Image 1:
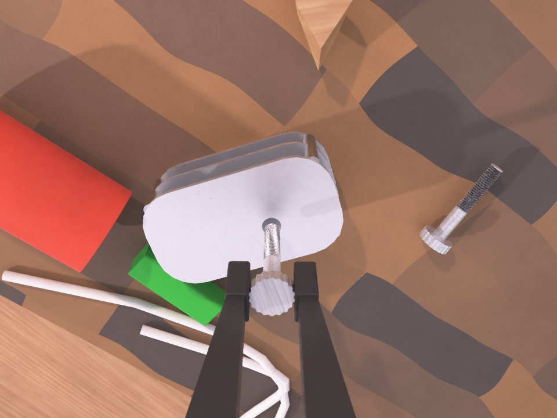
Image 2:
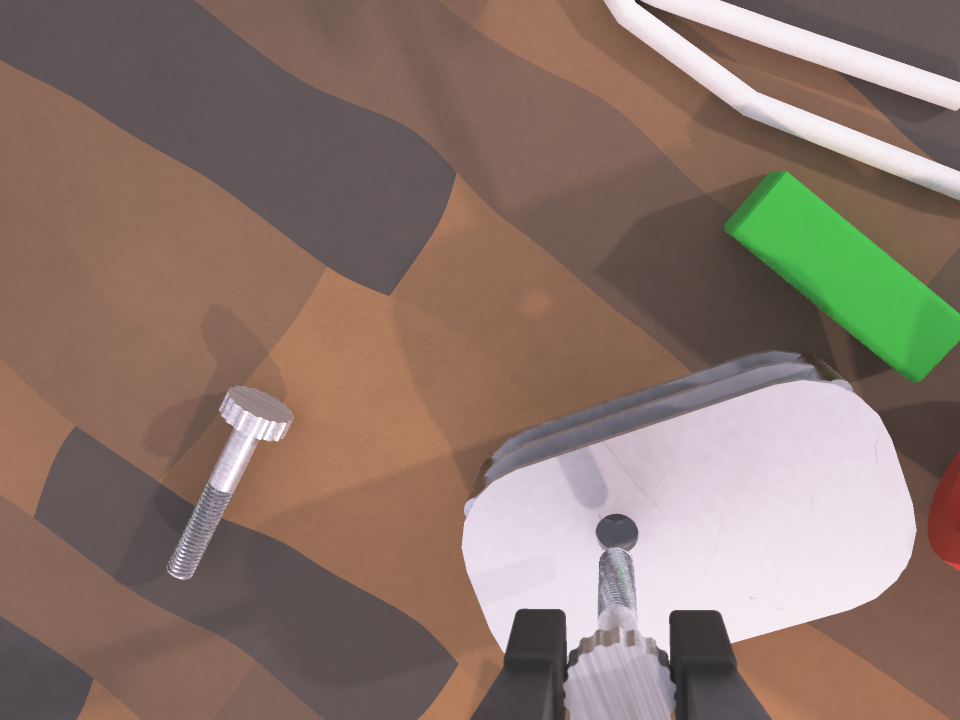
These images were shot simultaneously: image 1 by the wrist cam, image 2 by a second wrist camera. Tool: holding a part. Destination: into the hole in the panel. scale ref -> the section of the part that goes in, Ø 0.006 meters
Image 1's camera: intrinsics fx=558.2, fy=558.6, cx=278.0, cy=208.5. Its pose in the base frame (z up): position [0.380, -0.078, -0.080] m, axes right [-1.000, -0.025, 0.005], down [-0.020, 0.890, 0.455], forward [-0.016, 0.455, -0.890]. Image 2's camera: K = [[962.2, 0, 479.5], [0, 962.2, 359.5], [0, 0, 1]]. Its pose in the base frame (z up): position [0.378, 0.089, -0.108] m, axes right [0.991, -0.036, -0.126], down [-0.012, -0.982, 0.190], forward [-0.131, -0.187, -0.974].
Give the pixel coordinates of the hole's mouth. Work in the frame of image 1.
(271, 226)

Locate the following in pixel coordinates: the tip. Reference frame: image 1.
(272, 230)

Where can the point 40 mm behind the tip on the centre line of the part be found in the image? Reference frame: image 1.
(271, 292)

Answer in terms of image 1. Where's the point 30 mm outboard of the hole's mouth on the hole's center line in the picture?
(271, 269)

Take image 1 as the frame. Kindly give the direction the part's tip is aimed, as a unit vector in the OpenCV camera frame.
[-0.01, -0.46, 0.89]

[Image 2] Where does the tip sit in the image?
(616, 563)

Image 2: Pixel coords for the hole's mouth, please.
(616, 534)

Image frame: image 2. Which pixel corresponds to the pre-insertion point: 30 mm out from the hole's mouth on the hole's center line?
(619, 609)

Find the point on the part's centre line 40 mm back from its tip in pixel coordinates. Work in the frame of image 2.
(619, 686)

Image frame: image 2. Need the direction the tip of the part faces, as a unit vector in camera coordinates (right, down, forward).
[0.13, -0.19, 0.97]

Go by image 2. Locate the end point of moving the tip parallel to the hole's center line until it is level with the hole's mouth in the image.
(615, 546)

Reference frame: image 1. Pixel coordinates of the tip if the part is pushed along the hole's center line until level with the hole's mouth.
(272, 221)

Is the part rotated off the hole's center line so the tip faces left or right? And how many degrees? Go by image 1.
0°

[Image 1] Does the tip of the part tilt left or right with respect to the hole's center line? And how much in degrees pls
0°

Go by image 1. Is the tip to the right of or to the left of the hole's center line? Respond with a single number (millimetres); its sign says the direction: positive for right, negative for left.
0

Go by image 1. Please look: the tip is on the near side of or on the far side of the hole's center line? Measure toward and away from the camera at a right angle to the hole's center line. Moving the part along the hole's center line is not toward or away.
near side

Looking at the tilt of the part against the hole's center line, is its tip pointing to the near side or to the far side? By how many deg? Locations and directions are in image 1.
0°

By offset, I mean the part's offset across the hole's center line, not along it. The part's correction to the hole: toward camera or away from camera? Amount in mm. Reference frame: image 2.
Toward camera, 2 mm.

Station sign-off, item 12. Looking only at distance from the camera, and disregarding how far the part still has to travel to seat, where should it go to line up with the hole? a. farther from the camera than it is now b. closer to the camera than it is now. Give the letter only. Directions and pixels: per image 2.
b
